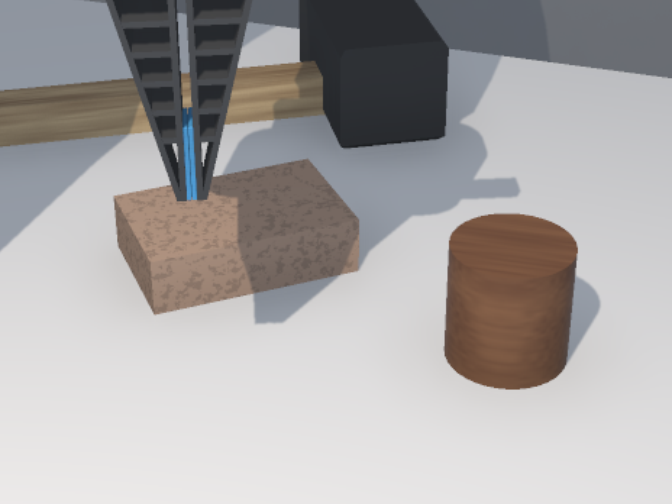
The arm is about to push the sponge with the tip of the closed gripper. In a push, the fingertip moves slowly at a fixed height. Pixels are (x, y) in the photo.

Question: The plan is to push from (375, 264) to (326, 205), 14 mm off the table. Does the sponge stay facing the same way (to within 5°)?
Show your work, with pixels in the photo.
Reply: In the photo, it goes mostly up.
The center of mass is at (234, 233).
The push's line passes right of the center of mass.
Pushing up, right of the center of mass, turns it counterclockwise.
Answer: No.
